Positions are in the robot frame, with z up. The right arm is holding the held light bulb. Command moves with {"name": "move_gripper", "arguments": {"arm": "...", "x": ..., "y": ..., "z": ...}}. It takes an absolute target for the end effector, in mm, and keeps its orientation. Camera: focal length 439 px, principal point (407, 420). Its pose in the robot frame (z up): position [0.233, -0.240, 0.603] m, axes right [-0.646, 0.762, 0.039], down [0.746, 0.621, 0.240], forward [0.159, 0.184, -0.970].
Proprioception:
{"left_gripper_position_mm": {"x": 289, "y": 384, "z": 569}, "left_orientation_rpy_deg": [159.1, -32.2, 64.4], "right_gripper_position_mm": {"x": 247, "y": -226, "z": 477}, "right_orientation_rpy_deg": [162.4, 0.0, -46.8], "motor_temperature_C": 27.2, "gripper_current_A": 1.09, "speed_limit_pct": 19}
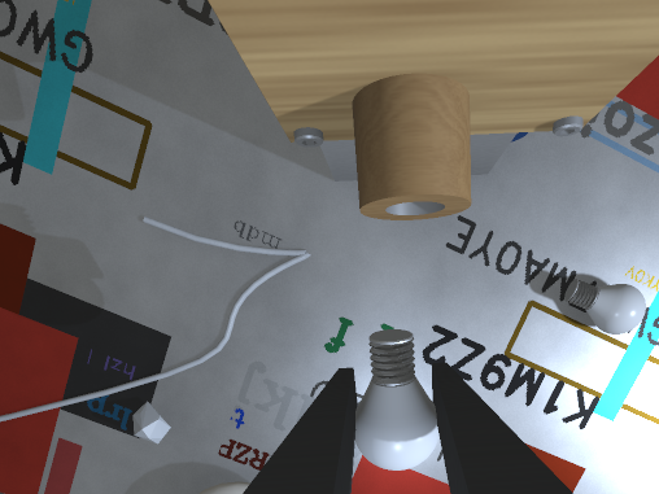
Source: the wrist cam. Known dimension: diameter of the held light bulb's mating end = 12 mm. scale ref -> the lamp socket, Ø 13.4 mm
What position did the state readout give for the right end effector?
{"x": 247, "y": -226, "z": 477}
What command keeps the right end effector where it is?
{"name": "move_gripper", "arguments": {"arm": "right", "x": 247, "y": -226, "z": 477}}
